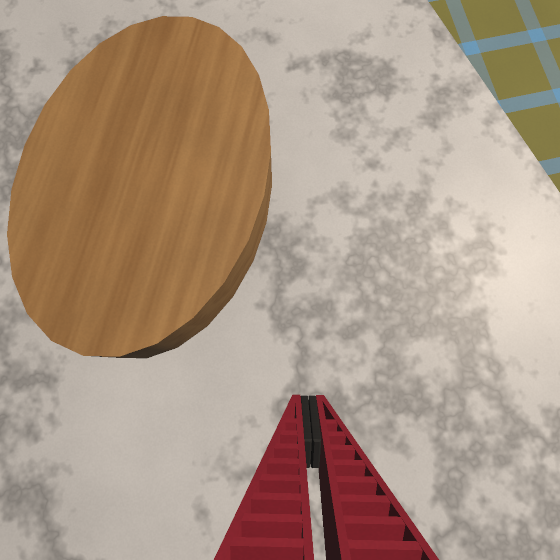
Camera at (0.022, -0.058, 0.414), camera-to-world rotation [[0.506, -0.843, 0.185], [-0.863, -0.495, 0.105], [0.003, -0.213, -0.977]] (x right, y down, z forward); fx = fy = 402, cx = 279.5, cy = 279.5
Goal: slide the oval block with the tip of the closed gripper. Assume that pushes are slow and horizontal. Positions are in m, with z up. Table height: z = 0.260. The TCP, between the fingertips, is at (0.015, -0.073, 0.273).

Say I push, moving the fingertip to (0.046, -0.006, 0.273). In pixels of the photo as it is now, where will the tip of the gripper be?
(189, 236)

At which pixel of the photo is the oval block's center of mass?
(154, 186)

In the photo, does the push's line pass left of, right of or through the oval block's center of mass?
Through it

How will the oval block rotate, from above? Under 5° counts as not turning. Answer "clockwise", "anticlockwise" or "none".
none
